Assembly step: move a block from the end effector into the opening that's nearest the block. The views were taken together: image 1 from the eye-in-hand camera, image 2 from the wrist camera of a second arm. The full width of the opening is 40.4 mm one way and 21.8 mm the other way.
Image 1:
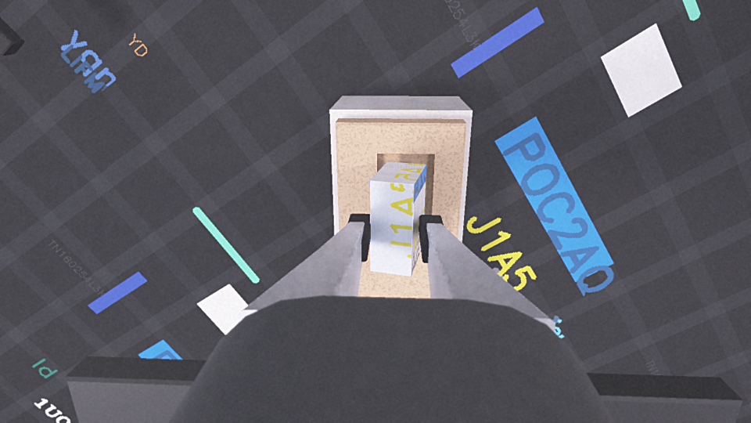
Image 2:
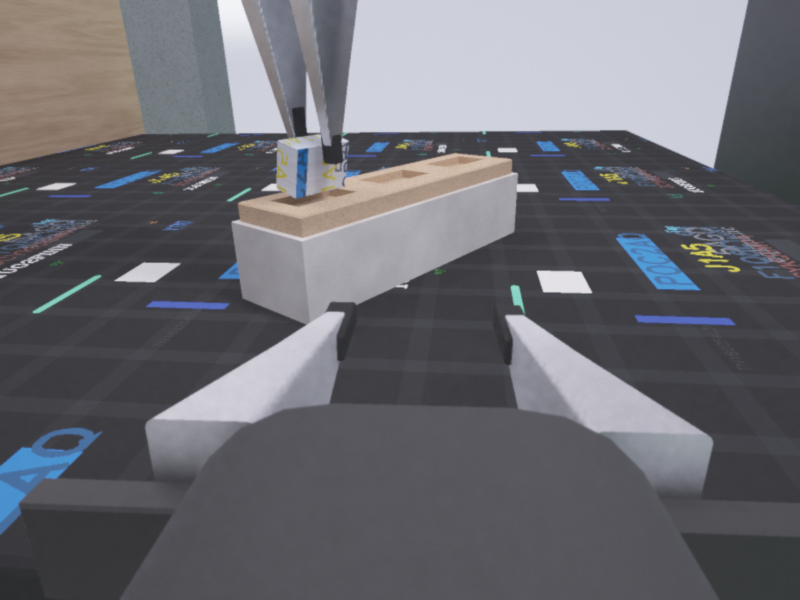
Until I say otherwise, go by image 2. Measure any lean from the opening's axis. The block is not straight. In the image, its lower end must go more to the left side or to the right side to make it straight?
right
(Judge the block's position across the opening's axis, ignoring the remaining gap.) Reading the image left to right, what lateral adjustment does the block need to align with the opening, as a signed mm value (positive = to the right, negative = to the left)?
+1.2 mm
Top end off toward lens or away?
toward
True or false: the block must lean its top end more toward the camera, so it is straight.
False
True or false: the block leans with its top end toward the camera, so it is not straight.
True
